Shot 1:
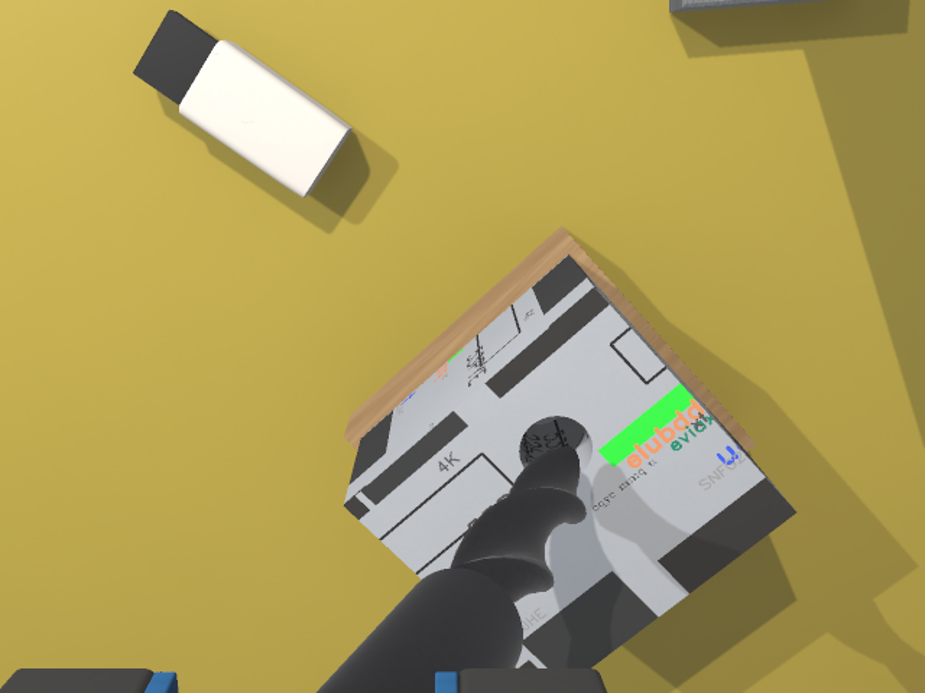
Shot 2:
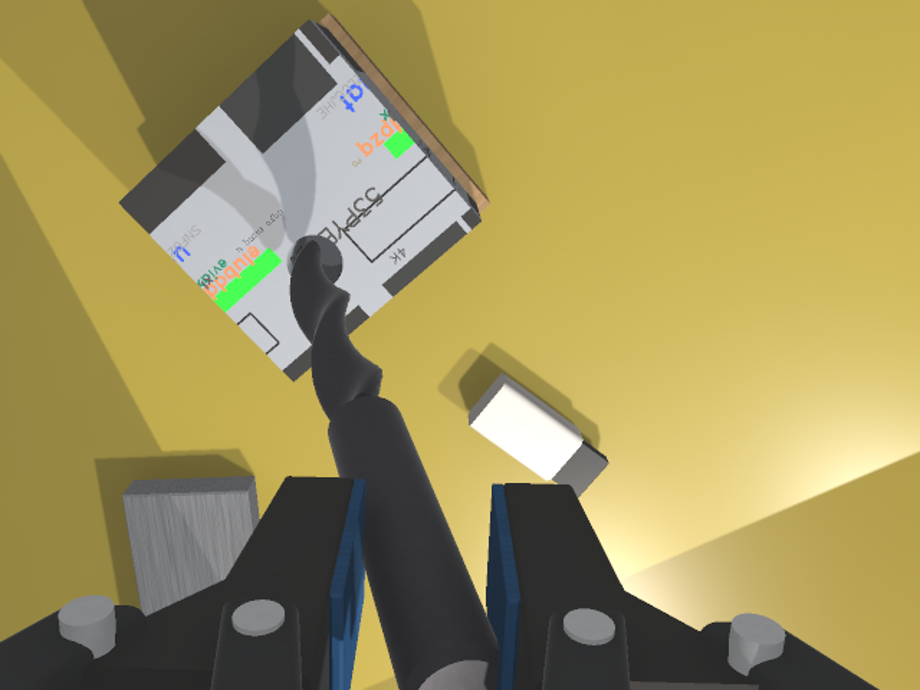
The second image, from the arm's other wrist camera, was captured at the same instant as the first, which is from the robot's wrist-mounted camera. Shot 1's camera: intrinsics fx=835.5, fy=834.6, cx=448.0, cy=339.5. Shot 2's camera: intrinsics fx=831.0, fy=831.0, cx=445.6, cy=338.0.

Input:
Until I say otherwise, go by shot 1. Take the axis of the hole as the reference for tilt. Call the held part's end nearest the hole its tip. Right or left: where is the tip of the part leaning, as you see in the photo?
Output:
right
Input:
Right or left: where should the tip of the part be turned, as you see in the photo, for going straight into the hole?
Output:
left
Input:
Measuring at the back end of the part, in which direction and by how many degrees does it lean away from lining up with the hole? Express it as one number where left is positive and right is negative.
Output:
+12°
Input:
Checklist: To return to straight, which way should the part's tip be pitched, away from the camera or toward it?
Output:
The tip should be pitched 17° toward the camera.
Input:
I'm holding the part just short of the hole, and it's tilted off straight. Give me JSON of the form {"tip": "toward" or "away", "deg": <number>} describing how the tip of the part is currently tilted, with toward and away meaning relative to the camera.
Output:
{"tip": "away", "deg": 17}
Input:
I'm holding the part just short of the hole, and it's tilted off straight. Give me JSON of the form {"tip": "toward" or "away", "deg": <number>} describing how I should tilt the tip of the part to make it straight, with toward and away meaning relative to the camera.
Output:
{"tip": "toward", "deg": 17}
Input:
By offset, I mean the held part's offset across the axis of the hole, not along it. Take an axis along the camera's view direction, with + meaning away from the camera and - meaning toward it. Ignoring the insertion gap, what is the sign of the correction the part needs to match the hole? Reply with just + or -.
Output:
-
